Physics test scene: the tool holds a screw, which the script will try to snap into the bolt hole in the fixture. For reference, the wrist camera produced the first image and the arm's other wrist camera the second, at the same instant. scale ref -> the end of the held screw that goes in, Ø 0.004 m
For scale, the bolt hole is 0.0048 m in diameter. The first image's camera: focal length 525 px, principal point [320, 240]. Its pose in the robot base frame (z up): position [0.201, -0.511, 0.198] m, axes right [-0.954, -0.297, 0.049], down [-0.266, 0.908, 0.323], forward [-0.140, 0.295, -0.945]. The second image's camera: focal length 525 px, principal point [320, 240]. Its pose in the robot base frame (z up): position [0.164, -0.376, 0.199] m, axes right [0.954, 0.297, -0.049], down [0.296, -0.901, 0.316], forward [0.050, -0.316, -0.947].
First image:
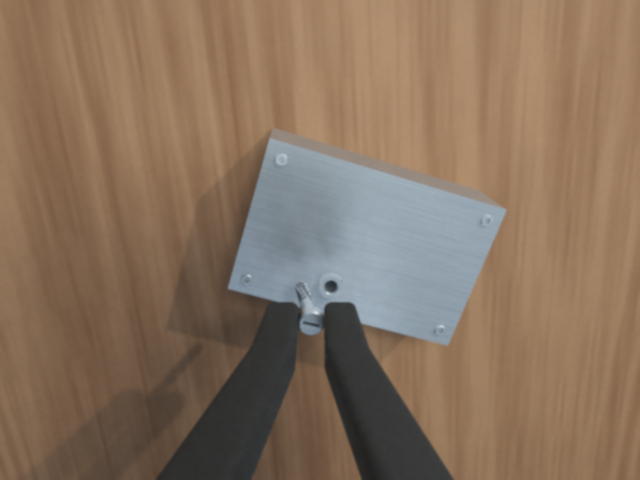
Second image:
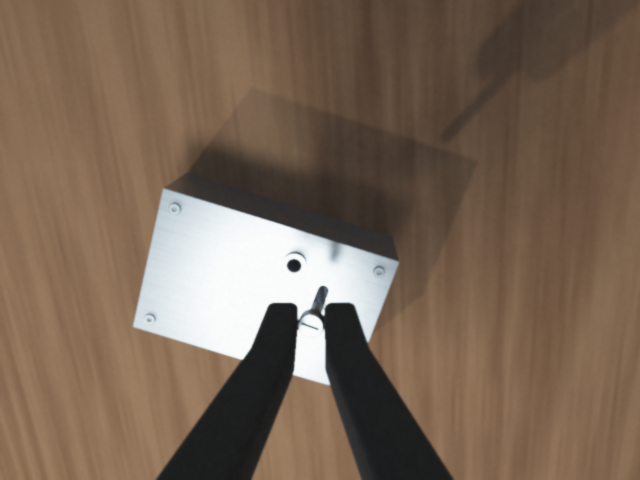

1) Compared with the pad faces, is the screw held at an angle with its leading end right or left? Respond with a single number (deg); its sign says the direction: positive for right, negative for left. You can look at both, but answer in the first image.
-9
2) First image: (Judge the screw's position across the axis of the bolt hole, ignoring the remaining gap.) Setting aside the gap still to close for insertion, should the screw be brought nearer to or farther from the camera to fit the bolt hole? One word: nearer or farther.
farther
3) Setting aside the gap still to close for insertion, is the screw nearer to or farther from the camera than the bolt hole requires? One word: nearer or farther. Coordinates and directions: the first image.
nearer
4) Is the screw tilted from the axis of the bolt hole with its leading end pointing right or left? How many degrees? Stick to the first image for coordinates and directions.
6° left
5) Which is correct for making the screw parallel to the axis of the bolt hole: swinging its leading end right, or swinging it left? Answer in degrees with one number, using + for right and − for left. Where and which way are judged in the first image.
6
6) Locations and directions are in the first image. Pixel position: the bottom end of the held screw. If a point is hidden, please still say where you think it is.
[301, 286]
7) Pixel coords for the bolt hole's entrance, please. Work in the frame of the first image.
[331, 287]
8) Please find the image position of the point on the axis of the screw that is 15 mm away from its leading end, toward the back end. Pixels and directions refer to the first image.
[306, 307]
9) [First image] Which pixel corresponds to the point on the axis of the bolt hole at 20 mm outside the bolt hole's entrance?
[335, 313]
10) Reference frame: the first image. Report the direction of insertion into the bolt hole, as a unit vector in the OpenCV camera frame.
[-0.05, -0.32, 0.95]
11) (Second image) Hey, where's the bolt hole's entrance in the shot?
[294, 265]
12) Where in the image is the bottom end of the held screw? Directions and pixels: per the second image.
[323, 290]
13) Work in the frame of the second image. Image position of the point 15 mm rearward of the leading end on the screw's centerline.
[316, 309]
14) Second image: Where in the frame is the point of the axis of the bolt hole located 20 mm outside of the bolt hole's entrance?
[287, 289]
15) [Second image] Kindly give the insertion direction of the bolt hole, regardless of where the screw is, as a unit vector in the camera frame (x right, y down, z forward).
[0.05, -0.32, 0.95]
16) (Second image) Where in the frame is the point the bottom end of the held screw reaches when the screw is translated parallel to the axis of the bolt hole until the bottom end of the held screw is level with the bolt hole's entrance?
[324, 279]
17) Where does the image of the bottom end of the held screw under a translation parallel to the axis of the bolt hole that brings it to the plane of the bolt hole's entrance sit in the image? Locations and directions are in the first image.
[300, 275]
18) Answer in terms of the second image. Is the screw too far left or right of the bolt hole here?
right
